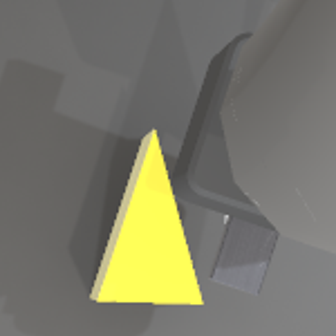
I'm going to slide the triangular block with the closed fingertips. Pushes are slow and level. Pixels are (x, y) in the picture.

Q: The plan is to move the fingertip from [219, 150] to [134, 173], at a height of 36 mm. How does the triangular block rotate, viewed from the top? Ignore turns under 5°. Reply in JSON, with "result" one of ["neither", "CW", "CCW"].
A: {"result": "CCW"}

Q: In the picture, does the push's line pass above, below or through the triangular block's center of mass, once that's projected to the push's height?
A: Above it

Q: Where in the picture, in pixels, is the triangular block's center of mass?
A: [145, 245]

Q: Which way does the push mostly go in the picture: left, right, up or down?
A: left
